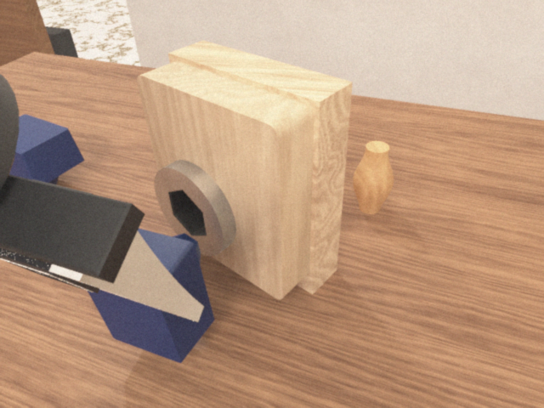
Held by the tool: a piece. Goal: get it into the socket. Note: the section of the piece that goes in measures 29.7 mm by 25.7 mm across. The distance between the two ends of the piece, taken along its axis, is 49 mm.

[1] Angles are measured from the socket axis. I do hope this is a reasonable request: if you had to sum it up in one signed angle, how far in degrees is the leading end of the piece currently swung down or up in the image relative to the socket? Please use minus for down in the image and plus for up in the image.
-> +15.1°

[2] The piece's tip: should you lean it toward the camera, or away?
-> toward

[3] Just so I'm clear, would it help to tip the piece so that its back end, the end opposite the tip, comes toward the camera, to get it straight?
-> No

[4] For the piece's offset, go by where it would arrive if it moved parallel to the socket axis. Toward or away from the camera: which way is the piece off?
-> Toward the camera

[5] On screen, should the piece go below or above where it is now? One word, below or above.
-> above

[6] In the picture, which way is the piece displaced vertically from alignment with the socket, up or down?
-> Down
